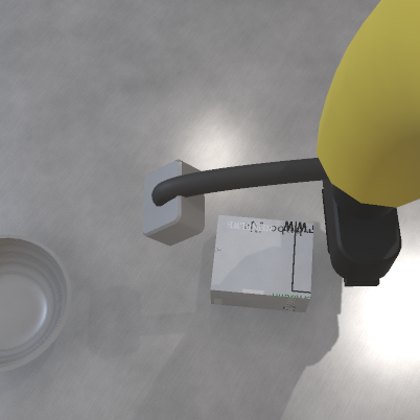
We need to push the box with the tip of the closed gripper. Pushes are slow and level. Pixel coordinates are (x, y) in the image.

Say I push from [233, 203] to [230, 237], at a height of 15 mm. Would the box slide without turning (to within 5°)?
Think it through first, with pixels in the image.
In the image, it goes mostly down.
The center of mass is at [262, 263].
The push's line passes left of the center of mass.
Pushing down, left of the center of mass, turns it counterclockwise.
Answer: No
